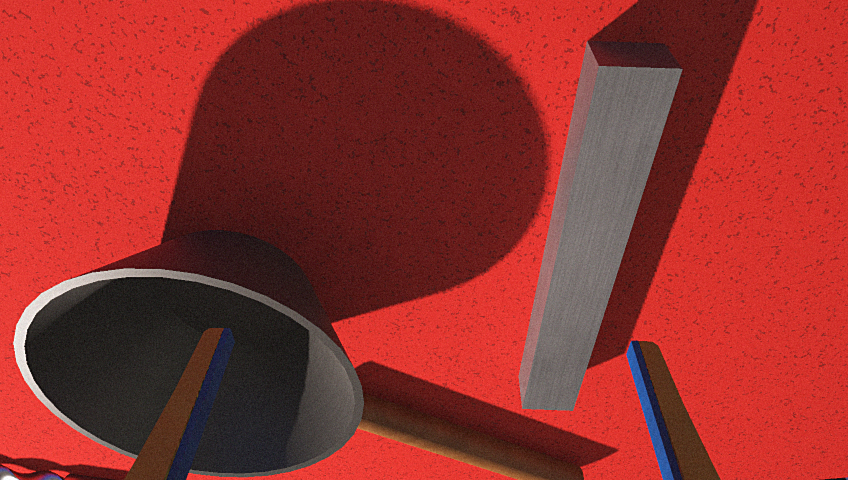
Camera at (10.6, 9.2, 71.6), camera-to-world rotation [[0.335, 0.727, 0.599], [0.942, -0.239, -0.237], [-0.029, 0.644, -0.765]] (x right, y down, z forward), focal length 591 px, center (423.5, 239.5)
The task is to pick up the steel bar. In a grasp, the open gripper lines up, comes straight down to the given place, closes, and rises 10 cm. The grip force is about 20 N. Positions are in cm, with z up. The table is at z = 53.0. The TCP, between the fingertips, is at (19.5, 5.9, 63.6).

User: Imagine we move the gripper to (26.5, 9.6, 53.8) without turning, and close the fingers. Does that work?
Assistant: Yes.

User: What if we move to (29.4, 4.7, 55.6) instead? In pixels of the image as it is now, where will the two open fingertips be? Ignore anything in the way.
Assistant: (386, 343) and (583, 349)

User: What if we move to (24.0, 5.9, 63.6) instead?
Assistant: (327, 446) and (651, 457)

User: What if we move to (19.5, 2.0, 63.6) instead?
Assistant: (80, 369) and (445, 381)

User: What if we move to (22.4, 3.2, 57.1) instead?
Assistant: (260, 257) and (507, 264)
